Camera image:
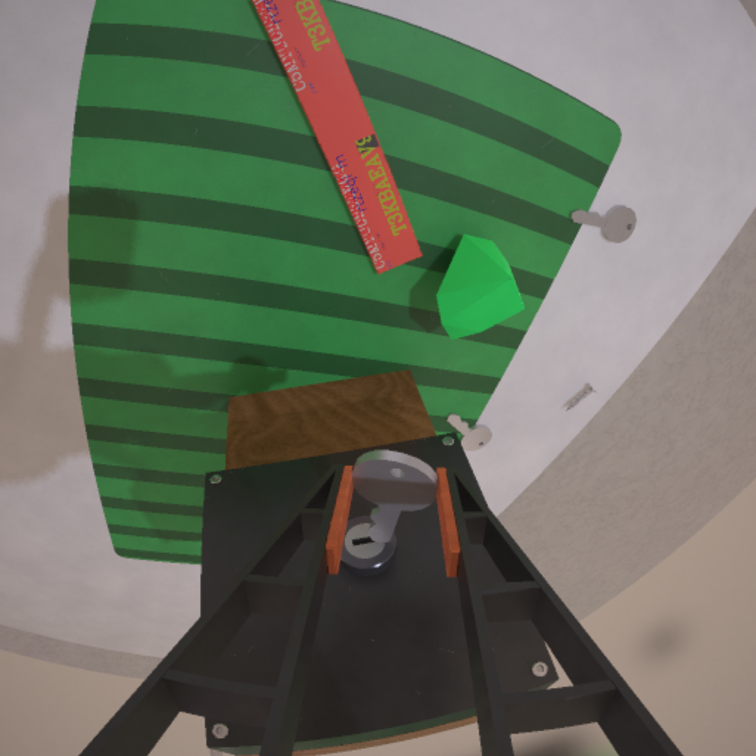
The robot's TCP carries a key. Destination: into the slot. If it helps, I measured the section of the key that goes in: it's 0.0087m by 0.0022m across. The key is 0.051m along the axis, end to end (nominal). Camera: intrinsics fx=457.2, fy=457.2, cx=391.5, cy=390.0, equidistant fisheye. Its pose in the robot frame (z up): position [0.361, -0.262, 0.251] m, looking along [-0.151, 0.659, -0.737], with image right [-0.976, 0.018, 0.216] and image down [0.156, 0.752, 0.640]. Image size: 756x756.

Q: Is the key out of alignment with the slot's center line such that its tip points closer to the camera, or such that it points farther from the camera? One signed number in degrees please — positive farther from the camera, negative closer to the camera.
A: 6

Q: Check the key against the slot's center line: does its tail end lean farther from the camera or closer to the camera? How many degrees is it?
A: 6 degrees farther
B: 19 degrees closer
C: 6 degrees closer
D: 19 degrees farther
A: C

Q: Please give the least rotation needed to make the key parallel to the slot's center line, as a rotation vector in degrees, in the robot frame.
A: [7, 0, 8]

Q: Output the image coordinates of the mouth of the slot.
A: (365, 540)

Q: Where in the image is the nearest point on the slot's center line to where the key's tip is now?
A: (365, 539)

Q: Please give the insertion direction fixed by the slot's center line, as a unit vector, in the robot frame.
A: [0.00, 1.00, 0.00]

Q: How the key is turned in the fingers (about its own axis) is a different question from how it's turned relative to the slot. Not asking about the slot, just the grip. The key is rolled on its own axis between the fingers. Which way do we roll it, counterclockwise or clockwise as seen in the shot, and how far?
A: Counterclockwise, 11°

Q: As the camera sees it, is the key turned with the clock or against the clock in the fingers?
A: with

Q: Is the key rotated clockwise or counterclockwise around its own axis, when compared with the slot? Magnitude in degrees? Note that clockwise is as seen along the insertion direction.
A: clockwise, 25 degrees

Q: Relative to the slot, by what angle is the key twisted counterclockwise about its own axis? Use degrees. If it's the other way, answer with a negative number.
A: -25

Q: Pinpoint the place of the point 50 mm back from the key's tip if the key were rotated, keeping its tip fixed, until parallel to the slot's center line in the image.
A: (370, 445)

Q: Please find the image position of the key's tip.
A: (377, 539)

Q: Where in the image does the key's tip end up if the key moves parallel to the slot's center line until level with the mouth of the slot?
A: (377, 540)

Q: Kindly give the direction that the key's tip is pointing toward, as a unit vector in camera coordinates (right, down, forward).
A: [-0.15, 0.68, 0.71]

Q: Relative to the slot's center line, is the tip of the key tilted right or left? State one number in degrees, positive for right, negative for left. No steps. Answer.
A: -9

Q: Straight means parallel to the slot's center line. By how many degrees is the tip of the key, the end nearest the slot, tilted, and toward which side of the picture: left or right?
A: 9° to the left

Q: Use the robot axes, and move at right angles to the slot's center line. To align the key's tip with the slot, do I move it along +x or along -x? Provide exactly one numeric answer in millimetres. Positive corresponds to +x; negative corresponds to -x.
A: 4

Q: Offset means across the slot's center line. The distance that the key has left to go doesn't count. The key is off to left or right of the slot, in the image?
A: Right

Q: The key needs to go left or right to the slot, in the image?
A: Left
